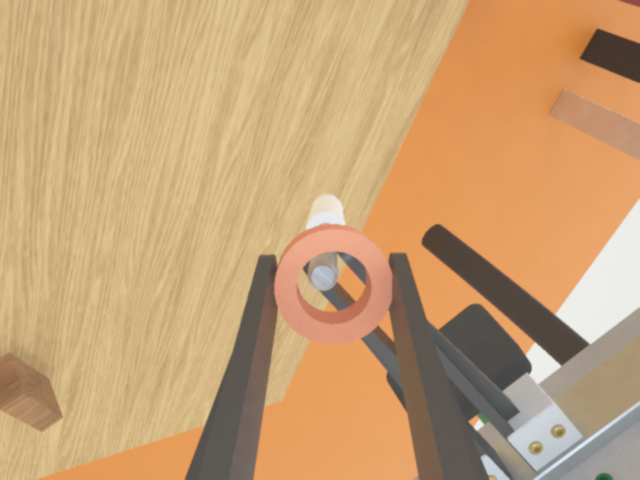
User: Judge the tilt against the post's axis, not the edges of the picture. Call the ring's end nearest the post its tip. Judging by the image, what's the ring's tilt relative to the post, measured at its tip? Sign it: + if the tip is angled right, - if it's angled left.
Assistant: -3°
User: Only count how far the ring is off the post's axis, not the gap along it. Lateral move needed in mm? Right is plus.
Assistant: -2 mm
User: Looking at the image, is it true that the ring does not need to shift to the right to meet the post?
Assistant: Yes
